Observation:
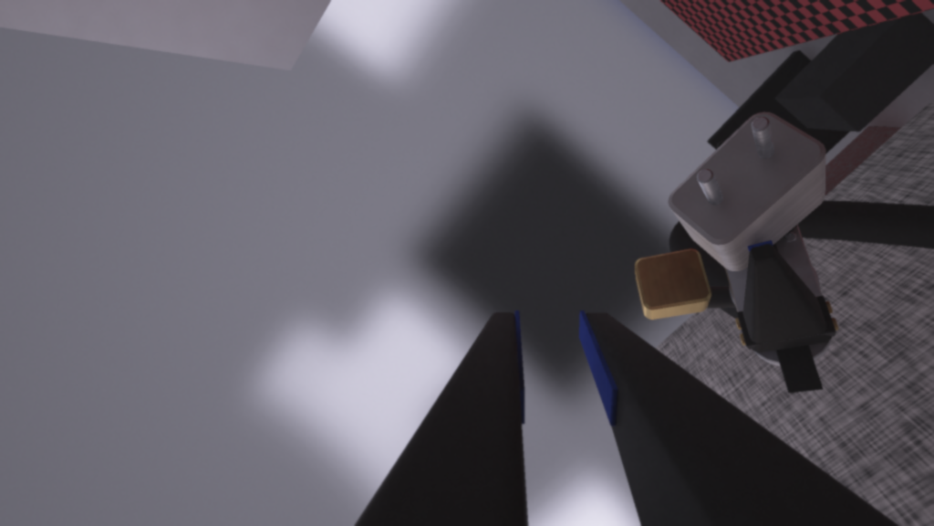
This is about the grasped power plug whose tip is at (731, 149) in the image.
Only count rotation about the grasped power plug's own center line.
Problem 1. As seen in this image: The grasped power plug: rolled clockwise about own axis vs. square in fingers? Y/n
No
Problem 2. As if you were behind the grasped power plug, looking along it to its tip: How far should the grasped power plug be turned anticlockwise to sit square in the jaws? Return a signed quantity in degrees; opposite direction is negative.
+30.4
